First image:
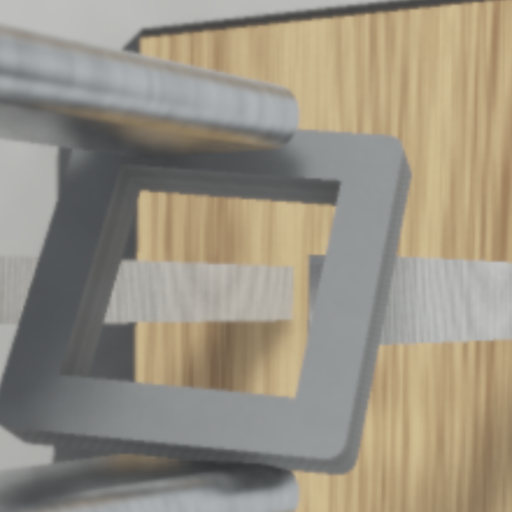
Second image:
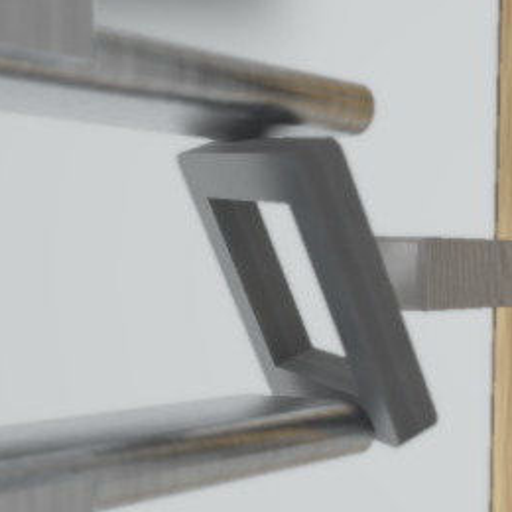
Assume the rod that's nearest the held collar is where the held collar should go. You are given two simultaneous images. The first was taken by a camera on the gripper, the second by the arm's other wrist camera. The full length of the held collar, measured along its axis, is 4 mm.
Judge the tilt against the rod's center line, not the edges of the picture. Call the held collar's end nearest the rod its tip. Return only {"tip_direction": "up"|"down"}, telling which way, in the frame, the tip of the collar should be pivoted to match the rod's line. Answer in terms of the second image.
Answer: {"tip_direction": "down"}
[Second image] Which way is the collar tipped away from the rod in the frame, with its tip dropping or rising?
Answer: rising
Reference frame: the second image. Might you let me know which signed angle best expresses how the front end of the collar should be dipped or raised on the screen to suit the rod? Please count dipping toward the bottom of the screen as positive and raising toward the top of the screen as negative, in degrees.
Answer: +24°
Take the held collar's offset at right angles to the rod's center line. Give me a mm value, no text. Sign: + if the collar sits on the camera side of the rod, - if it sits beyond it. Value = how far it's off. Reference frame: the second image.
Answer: 2
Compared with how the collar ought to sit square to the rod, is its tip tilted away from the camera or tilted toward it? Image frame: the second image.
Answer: Toward it
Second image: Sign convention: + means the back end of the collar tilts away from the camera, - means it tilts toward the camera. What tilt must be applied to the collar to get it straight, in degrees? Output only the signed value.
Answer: -24
